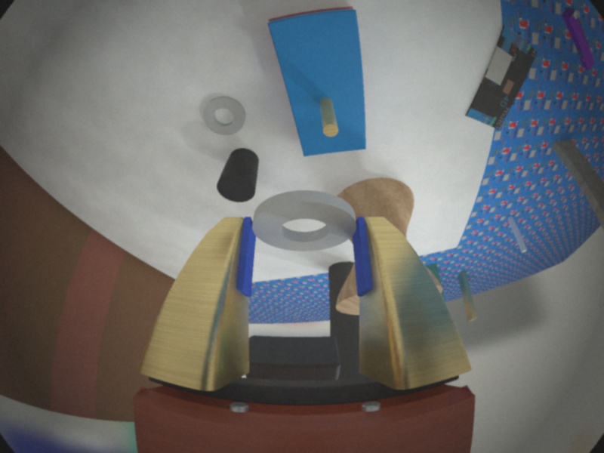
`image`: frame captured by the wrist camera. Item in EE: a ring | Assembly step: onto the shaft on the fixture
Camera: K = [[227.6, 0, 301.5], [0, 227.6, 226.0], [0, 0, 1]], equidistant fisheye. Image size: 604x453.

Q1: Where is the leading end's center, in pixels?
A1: [304, 220]
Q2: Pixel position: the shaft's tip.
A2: [330, 130]
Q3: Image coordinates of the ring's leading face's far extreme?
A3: [308, 241]
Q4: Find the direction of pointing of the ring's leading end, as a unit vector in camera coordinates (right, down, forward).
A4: [0.00, -0.88, 0.48]
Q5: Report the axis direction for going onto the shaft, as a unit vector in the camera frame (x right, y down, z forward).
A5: [0.01, -0.83, 0.56]
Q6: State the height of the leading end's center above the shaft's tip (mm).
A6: 63.3
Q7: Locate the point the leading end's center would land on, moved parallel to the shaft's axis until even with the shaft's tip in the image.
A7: [304, 130]
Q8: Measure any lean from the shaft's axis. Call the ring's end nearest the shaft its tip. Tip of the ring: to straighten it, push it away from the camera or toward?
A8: Away
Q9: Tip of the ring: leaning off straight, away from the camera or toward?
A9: Toward
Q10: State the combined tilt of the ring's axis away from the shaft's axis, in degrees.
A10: 6
